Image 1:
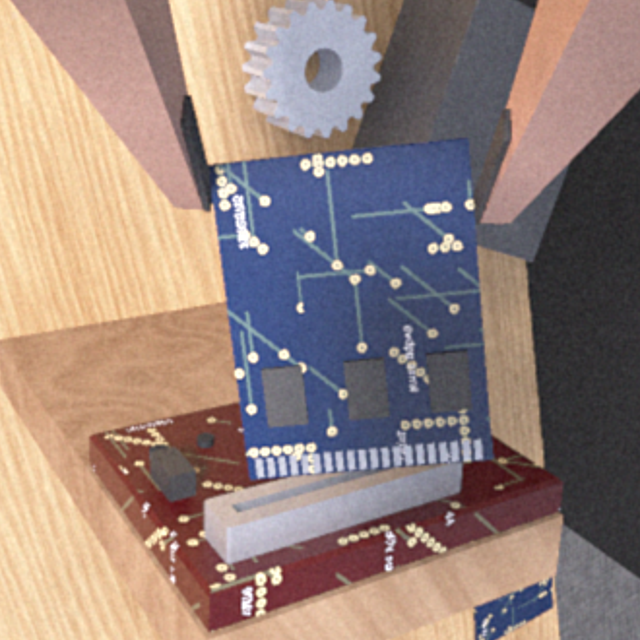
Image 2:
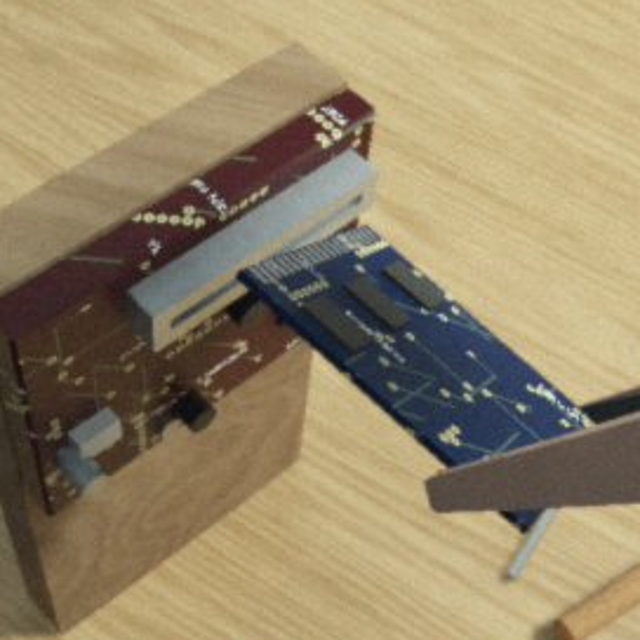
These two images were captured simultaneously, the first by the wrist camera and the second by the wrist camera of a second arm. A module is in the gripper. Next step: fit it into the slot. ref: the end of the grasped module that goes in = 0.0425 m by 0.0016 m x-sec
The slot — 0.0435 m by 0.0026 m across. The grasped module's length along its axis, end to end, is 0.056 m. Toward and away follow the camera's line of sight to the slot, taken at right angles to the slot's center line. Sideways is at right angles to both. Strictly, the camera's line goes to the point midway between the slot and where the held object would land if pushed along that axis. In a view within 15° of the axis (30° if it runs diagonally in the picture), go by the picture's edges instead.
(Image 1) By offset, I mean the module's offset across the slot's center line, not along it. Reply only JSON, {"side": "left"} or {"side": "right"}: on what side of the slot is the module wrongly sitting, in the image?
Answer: {"side": "right"}

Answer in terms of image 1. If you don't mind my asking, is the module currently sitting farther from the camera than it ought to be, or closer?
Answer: closer

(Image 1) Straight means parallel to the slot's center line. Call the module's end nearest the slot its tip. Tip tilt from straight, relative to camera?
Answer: 3.9° toward the camera.

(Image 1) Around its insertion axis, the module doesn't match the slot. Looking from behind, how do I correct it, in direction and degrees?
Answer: Counter-clockwise by 32.7°

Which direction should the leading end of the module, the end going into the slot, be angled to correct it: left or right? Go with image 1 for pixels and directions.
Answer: left
